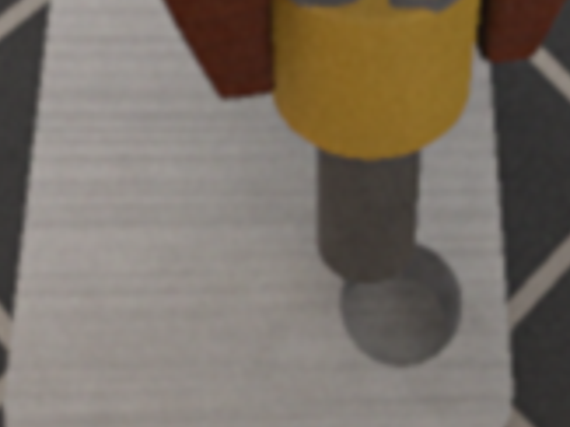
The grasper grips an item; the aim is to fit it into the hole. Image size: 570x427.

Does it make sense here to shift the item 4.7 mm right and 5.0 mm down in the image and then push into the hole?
Not yet. Tilt the item's back end 3° right and 20° down in the image, pivoting on its leading end. Then make that move, and push it straight in.
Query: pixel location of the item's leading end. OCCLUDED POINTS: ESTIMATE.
[366, 241]
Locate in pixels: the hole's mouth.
[401, 302]
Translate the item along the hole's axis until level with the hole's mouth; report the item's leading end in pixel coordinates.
[362, 258]
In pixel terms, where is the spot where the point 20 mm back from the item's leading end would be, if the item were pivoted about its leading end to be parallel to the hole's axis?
[380, 185]
